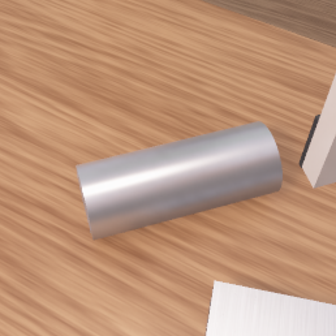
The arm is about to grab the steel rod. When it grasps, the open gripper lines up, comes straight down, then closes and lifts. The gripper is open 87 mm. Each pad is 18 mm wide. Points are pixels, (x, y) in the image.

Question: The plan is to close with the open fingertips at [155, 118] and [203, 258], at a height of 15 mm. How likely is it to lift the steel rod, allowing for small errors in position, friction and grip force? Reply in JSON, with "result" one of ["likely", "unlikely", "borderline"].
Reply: {"result": "likely"}
